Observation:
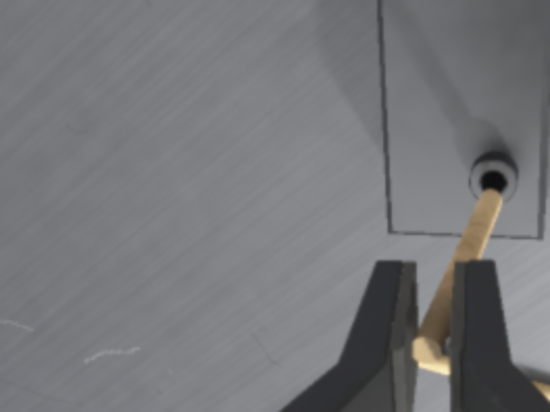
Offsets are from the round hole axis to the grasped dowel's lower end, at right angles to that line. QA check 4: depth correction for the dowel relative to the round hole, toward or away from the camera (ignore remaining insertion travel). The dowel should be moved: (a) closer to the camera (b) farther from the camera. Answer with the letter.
a
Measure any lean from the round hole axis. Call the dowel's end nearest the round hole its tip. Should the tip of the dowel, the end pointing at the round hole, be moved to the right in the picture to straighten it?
No
